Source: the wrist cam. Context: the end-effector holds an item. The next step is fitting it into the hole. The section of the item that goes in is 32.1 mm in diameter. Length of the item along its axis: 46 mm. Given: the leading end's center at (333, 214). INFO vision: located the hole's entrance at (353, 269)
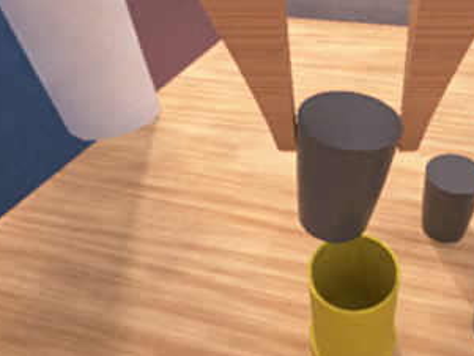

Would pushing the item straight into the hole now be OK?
No. Swing the item's back end 8° left, pivoting on its leading end. Move the item 7 mm right and 16 mm to the near side. Then guide it straight in.
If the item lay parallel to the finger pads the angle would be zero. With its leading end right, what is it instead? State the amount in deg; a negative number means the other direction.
-8
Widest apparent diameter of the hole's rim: 86 px
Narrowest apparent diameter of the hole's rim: 75 px
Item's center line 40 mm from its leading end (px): (348, 131)
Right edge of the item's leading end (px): (369, 217)
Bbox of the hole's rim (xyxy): [310, 235, 396, 310]
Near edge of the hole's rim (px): (355, 310)
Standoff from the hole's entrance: 14 mm
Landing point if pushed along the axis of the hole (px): (334, 236)
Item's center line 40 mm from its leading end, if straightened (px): (331, 130)
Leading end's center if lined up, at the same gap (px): (354, 246)
